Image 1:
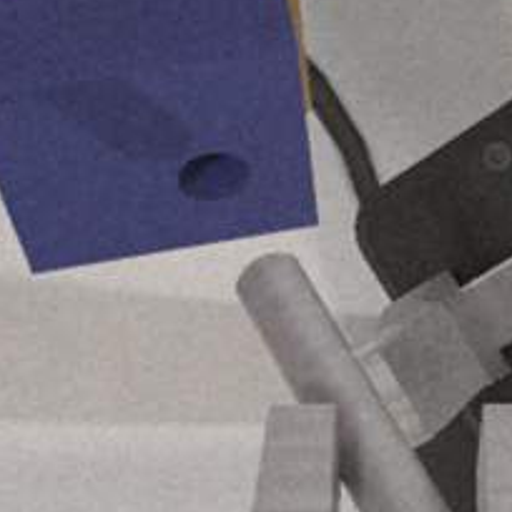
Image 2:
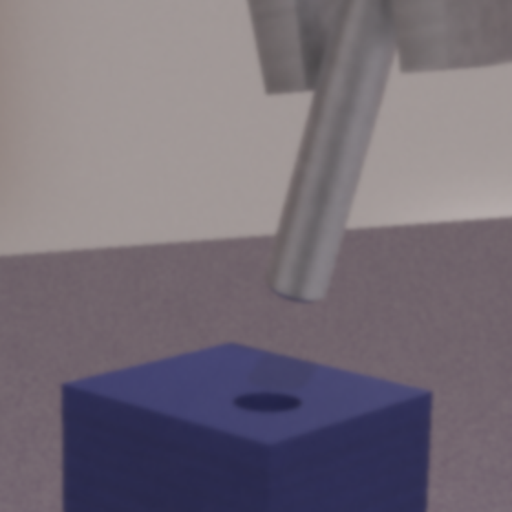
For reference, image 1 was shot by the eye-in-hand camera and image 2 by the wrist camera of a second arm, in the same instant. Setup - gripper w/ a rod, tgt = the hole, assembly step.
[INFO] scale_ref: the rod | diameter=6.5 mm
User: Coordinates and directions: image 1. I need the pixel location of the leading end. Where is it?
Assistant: x=264, y=272

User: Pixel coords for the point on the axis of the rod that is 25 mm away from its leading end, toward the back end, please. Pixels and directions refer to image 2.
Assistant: x=359, y=55

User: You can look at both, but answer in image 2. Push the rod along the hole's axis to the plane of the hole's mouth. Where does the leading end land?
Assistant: x=291, y=408

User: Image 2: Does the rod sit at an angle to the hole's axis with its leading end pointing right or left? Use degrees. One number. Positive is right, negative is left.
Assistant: -13

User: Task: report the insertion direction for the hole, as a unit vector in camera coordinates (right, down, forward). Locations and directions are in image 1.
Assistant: [-0.20, -0.78, 0.60]

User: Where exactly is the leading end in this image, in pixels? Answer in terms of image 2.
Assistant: x=293, y=290

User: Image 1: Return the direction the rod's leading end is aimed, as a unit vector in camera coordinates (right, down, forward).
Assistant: [-0.47, -0.69, 0.56]

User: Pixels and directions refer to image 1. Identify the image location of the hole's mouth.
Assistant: x=213, y=177

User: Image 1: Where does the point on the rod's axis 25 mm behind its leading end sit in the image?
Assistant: x=388, y=484

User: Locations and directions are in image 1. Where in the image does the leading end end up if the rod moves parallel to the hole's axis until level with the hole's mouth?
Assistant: x=247, y=172

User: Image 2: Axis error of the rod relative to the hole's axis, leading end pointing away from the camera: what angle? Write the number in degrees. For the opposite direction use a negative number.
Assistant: 11

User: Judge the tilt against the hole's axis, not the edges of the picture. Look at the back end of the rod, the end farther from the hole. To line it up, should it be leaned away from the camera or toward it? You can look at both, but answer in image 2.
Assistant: Away

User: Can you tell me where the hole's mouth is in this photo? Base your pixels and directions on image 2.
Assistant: x=267, y=402

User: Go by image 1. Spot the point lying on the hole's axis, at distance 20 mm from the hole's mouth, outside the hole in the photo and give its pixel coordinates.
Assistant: x=239, y=345

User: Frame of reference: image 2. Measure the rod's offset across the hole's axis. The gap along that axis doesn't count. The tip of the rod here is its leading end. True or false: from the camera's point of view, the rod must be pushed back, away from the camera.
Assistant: True

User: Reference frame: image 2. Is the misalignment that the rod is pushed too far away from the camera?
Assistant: No

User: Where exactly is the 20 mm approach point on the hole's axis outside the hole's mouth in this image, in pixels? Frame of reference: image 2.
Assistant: x=271, y=212

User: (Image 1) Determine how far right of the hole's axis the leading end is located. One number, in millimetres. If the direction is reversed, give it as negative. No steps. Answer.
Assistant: 3

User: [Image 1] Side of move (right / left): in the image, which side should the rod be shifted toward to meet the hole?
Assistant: Left
